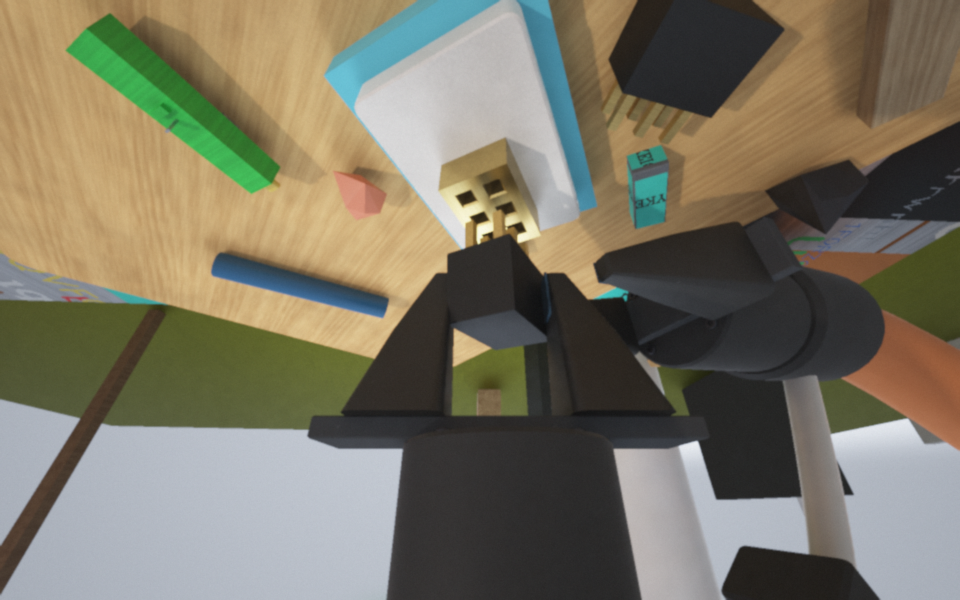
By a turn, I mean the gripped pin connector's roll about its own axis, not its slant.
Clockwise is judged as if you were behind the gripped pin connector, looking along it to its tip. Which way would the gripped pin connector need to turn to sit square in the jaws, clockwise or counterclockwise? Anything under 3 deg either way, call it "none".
clockwise

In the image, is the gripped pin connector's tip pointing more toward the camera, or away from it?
away

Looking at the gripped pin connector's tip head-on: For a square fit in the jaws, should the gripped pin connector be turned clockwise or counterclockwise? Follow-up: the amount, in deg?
counterclockwise, 29 deg
